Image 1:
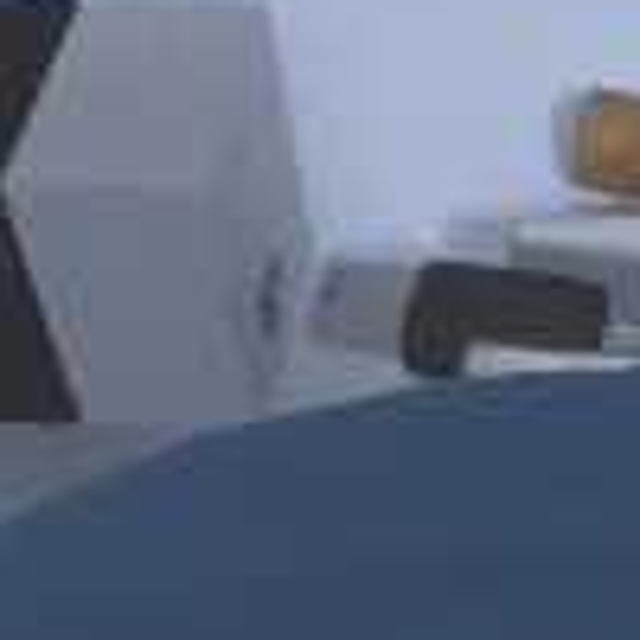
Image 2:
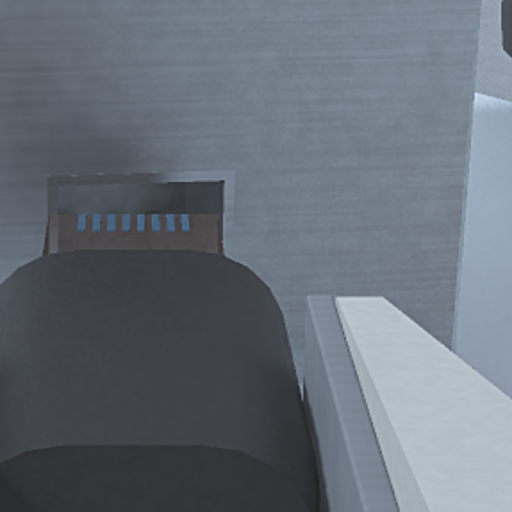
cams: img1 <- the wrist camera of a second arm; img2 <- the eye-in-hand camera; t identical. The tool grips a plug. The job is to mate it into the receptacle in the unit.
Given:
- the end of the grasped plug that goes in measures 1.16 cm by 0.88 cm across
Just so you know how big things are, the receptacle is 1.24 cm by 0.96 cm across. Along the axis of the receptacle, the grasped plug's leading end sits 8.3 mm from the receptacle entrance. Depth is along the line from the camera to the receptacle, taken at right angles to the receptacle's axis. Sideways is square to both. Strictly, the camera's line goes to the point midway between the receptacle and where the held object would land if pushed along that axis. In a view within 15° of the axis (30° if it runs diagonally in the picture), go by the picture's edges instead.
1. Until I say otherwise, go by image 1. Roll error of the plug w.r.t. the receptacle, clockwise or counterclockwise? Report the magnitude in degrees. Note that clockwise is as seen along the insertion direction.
1 deg counterclockwise
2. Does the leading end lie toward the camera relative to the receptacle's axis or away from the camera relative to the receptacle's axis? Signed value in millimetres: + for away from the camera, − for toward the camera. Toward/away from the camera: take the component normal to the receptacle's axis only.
-2
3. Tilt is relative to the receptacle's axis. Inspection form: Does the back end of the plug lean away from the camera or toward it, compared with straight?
The back end leans 7° toward the camera.
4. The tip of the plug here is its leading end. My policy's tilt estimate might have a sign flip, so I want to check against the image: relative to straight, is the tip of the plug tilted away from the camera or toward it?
The tip is tilted away from the camera.
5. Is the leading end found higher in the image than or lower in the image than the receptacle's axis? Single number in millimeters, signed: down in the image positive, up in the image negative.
+1
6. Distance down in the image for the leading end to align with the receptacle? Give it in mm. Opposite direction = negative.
-1
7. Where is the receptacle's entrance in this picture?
[269, 294]
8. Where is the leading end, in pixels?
[320, 301]
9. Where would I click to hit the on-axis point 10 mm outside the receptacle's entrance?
[335, 296]
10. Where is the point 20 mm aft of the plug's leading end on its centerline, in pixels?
[451, 320]
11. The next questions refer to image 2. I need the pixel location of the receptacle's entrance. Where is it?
[141, 230]
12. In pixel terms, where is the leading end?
[133, 258]
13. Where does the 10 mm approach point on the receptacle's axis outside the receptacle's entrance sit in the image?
[164, 278]
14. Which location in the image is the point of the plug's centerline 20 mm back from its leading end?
[133, 374]
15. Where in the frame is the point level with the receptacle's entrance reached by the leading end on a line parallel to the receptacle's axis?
[115, 218]
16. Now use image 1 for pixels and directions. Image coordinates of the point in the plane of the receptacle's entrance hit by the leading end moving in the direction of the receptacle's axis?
[265, 299]
